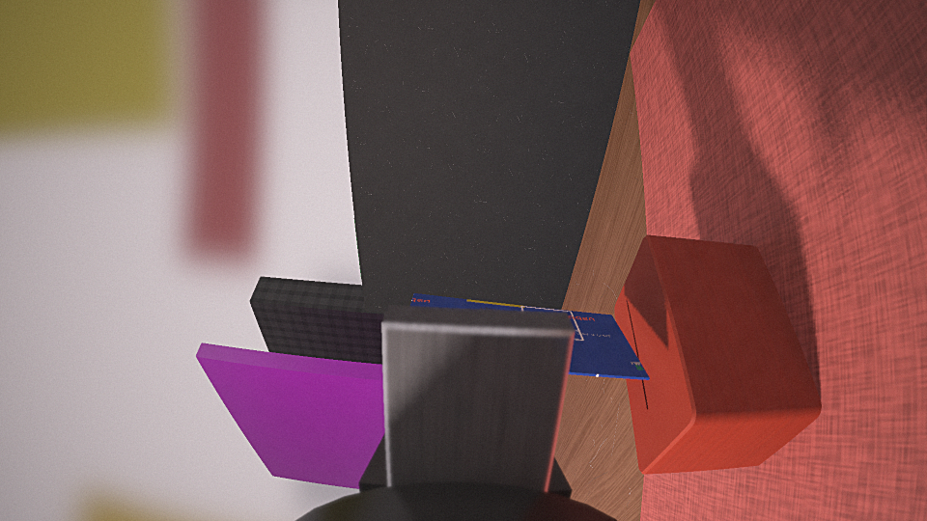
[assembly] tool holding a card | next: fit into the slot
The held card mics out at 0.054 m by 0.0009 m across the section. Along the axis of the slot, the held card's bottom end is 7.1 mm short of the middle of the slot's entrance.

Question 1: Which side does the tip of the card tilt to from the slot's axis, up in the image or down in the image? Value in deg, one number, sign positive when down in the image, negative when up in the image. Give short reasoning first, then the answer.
Tip at (628, 343)
20 mm back along its center line: (579, 339)
If it were straight, that would be at (579, 341)
The difference has a component of 2.3 px up in the image
At about 2.63 px/mm, that's 2.3 / 2.63 = 0.9 mm
Its tail end leans asin(0.9 / 20) = 3° that way, so its tip points down in the image
Answer: 3

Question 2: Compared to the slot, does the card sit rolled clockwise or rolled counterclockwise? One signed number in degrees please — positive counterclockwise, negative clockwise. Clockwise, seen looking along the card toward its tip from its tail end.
28

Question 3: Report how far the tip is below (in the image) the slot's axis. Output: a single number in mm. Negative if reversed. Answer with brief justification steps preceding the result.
Tip at (628, 343), slot at (636, 350)
Gap along the axis ≈ 7.1 mm
Pushed straight in, it lands at (645, 344)
Its miss has a component of 6.4 px up in the image
Scale that way ≈ 2.5 px/mm
Offset = 6.4 / 2.5 = 2.6 mm
Answer: -2.6

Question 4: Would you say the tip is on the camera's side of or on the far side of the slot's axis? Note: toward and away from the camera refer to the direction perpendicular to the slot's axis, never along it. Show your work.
Tip at (628, 343), slot at (636, 350)
Gap along the axis ≈ 7.1 mm
Pushed straight in, it lands at (645, 344)
Its miss has a component of 8.3 px towards the camera
Scale that way ≈ 0.9 px/mm
Offset = 8.3 / 0.9 = 9.2 mm
Answer: camera's side
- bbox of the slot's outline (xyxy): [626, 300, 647, 407]
